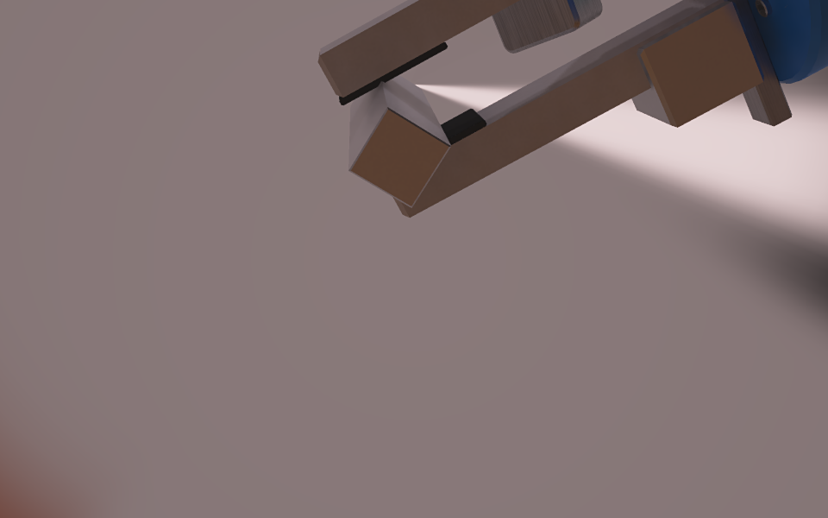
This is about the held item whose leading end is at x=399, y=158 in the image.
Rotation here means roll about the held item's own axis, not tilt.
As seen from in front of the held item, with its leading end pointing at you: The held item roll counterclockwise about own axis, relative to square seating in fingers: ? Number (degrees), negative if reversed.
30.2
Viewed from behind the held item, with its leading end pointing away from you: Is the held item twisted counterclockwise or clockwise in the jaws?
Clockwise
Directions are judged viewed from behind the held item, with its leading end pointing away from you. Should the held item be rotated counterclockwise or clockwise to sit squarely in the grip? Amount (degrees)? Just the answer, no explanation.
30.2° counterclockwise
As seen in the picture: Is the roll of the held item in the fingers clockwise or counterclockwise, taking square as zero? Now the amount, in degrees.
30.2° counterclockwise
